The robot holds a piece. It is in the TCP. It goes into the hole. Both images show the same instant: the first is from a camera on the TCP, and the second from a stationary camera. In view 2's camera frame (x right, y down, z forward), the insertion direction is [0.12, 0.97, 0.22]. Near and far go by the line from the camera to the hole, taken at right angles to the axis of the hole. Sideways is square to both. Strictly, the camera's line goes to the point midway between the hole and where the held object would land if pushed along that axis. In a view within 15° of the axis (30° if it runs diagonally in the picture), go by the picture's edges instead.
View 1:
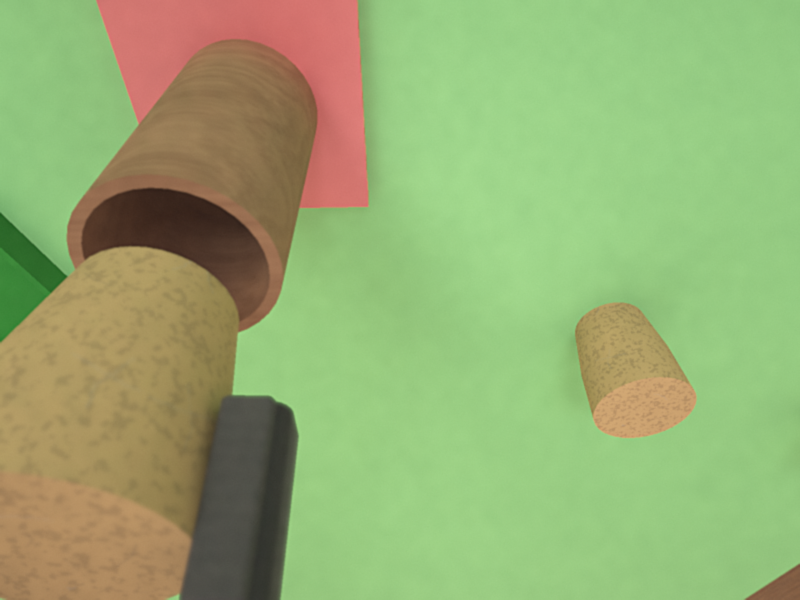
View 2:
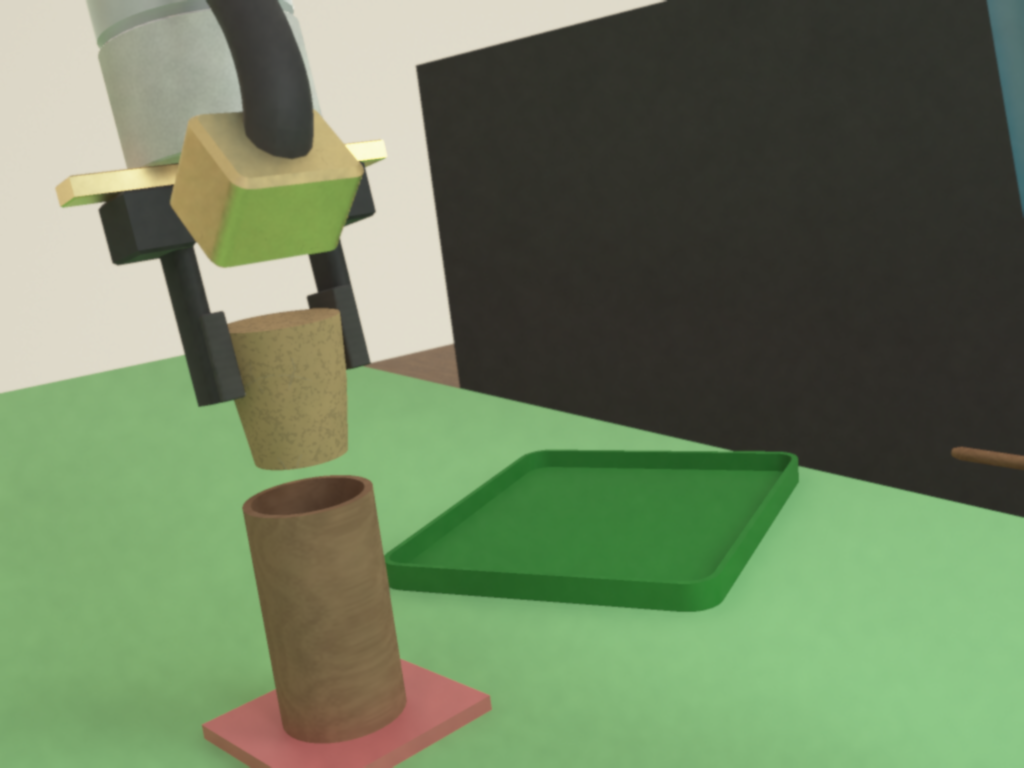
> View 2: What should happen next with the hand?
It's lined up and straight, so push it straight in.
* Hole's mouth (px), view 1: [178, 266]
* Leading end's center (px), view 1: [156, 311]
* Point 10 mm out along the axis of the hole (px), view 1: [162, 303]
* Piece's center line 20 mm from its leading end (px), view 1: [112, 407]
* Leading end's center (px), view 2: [301, 455]
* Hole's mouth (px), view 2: [308, 495]
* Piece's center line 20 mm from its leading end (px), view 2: [290, 389]
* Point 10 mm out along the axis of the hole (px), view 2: [302, 462]
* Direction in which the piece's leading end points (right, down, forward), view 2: [0.12, 0.97, 0.22]
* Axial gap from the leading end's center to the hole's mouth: 12 mm
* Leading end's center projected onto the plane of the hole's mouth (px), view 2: [308, 495]
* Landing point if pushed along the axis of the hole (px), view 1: [177, 267]
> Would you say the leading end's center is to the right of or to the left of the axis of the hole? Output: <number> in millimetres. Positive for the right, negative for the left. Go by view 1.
0
